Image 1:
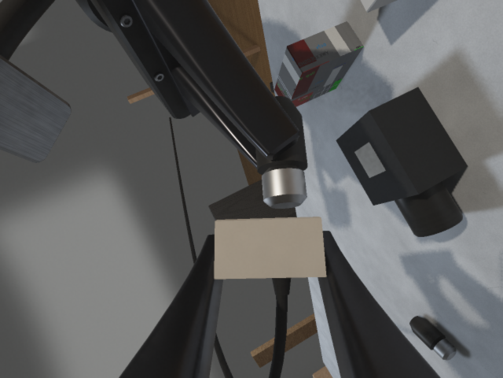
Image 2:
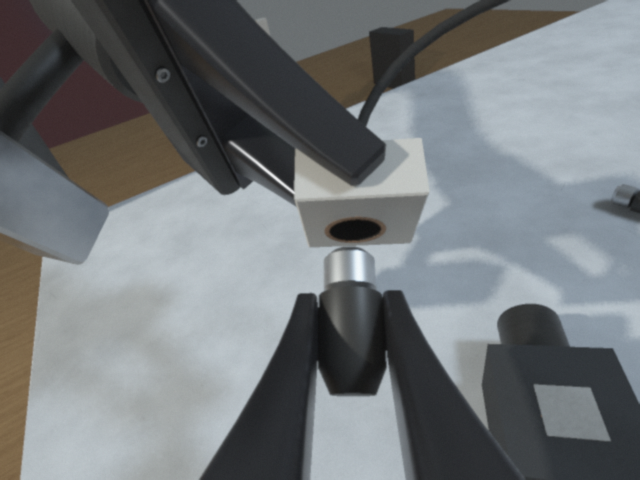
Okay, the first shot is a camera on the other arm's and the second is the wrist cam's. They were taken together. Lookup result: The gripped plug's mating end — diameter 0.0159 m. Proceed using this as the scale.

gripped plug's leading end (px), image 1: [285, 205]
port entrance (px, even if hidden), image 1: [279, 224]
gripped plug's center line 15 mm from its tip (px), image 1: [282, 166]
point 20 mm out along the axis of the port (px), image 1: [276, 172]
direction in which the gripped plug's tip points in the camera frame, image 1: [0.06, 0.97, -0.25]
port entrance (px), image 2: [355, 230]
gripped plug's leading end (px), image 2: [348, 253]
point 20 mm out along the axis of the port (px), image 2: [358, 292]
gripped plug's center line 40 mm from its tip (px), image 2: [352, 390]
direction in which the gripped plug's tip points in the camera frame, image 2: [0.01, -0.90, 0.44]
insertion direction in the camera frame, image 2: [-0.01, -0.92, 0.40]
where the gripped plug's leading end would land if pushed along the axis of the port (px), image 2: [347, 234]
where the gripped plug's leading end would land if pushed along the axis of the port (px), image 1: [286, 223]
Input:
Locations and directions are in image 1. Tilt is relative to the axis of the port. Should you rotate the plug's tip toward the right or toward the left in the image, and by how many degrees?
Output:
Toward the left, 2.3°
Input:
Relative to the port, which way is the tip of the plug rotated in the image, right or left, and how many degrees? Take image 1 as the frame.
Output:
Right, 2.3 degrees
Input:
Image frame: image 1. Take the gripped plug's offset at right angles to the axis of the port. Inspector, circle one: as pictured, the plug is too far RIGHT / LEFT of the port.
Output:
Right
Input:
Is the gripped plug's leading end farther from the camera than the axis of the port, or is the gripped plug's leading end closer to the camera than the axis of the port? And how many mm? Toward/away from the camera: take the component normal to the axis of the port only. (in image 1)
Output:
closer, 2.2 mm
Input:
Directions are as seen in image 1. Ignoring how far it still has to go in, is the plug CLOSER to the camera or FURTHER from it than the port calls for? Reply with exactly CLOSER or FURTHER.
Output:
CLOSER
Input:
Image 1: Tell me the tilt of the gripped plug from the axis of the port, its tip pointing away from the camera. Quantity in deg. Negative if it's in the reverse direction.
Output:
+0.8
